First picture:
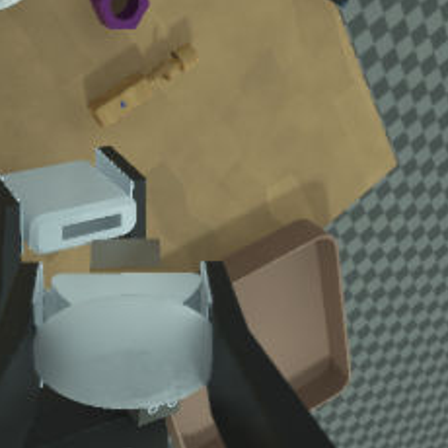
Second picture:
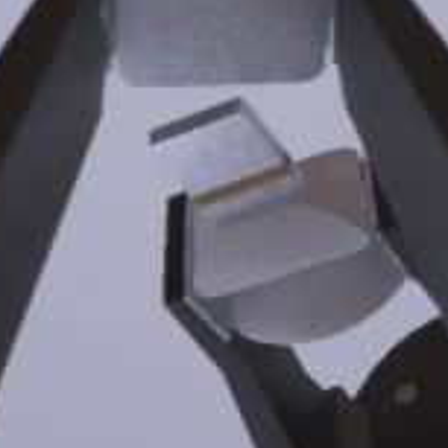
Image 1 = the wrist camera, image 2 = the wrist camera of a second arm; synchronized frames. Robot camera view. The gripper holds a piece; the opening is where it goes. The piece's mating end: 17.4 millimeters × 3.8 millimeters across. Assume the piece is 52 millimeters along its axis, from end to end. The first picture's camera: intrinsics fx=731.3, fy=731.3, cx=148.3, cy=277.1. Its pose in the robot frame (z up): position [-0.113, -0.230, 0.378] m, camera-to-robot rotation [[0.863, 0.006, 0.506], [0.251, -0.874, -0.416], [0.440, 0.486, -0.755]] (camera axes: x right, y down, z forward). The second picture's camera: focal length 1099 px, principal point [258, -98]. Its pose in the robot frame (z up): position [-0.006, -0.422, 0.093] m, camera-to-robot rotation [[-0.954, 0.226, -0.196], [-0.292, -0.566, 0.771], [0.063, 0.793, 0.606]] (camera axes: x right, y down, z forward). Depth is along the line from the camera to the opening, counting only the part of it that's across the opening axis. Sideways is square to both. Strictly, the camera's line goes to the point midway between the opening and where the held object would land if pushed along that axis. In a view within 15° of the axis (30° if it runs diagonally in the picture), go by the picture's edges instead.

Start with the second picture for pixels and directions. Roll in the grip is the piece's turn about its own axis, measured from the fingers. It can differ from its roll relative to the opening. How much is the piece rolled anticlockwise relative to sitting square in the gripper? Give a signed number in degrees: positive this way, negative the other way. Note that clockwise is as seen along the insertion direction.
0
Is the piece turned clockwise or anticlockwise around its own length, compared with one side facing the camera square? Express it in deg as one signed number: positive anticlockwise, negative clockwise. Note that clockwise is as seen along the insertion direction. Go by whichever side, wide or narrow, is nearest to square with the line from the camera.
30
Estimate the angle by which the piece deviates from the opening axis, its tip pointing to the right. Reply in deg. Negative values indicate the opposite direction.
-27
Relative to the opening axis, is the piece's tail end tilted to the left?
No
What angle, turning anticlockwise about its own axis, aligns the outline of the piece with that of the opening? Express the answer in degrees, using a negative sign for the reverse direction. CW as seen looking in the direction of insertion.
-1
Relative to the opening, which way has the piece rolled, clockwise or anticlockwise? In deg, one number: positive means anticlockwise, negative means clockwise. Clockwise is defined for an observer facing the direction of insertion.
1
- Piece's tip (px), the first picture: [125, 245]
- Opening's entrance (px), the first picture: [92, 226]
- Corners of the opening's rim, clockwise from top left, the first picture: [61, 226], [122, 212], [122, 226], [62, 240]
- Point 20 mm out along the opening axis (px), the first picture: [127, 260]
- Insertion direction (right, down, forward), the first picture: [-0.49, -0.47, 0.73]
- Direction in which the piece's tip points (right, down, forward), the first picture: [-0.03, -0.54, 0.84]
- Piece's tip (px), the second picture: [193, 121]
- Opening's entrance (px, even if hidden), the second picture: [211, 64]
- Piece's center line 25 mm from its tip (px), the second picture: [265, 206]
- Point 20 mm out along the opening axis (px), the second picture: [215, 149]
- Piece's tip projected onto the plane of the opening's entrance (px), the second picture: [190, 66]
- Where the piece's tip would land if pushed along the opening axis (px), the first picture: [103, 224]
